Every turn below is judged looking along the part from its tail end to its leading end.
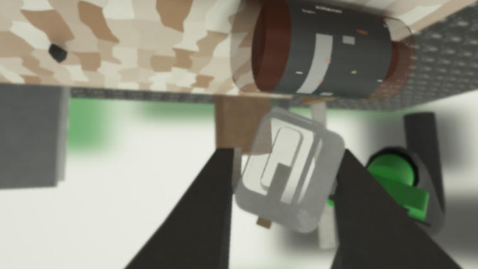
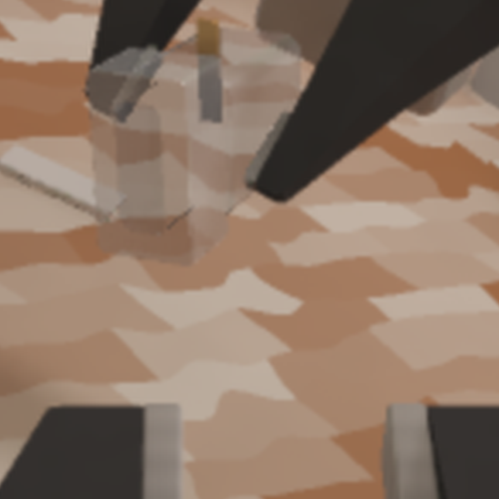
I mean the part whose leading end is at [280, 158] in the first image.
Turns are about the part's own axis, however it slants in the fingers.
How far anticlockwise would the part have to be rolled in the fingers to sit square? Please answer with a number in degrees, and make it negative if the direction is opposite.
20
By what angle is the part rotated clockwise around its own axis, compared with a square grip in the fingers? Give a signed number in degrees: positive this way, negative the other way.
20
